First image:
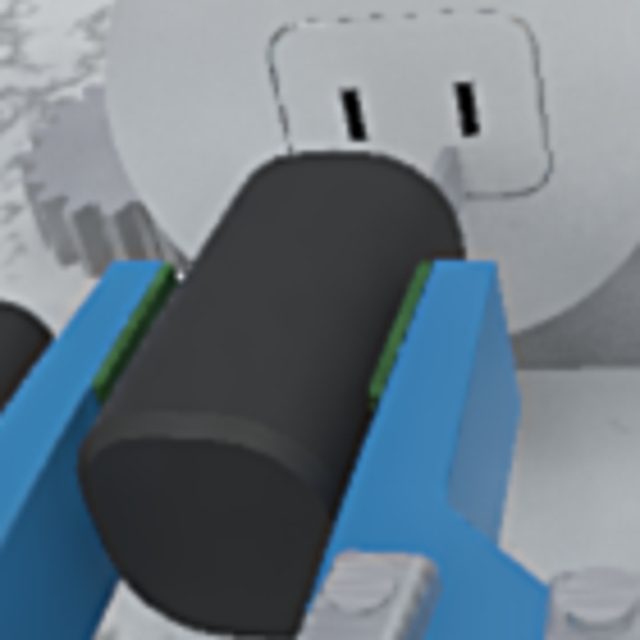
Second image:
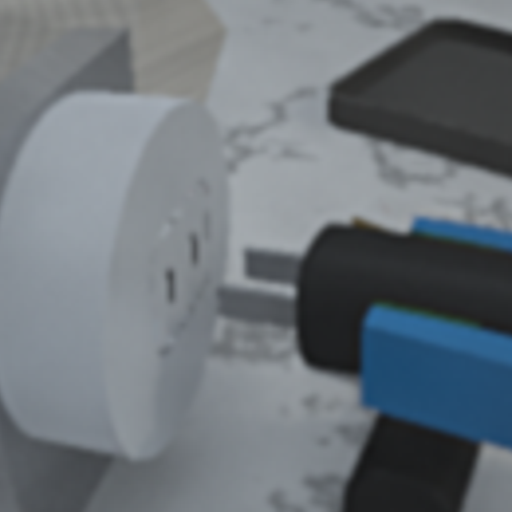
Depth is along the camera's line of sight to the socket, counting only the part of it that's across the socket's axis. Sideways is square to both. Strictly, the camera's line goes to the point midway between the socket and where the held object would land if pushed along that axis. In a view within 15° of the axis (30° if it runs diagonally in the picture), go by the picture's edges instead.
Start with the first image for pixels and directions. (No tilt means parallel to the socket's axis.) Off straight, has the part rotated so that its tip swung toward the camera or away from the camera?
Away from the camera

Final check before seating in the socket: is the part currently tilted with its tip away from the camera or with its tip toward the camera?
It is tilted with its tip 2° away from the camera.

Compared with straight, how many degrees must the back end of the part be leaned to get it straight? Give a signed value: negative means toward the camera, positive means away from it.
+2°

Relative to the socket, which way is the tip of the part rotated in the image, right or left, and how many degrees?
Right, 6 degrees

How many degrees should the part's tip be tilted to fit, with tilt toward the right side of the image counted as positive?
-6°

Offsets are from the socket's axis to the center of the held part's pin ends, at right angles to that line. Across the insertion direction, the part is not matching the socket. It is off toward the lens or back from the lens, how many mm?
Back from the lens, 1.4 mm.
